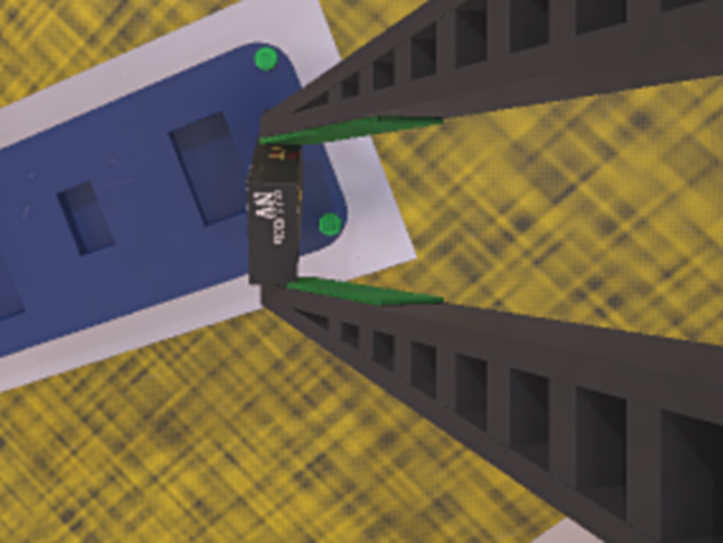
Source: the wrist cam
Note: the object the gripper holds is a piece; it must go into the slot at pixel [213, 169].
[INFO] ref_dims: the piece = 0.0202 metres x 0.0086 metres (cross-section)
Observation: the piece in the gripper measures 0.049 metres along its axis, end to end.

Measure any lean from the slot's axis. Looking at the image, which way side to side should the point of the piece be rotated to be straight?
Left

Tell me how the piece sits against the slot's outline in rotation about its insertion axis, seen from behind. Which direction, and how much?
Clockwise, 20.5 degrees

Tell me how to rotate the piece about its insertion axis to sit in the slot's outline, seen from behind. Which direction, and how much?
Counterclockwise, 20.5 degrees

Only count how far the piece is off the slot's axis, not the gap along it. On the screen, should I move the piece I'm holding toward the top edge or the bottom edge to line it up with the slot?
bottom

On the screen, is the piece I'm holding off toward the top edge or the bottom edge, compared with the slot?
top

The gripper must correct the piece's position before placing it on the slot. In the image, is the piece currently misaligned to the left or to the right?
To the right

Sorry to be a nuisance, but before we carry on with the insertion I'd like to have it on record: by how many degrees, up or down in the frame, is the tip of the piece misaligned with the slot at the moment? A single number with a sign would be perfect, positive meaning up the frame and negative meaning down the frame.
+15.3°

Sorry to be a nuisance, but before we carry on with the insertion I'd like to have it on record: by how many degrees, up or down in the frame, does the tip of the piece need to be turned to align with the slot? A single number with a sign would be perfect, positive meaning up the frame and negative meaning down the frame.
-15.3°

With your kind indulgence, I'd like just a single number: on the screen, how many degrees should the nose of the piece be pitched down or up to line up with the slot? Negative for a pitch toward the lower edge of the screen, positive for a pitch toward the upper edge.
-15.3°
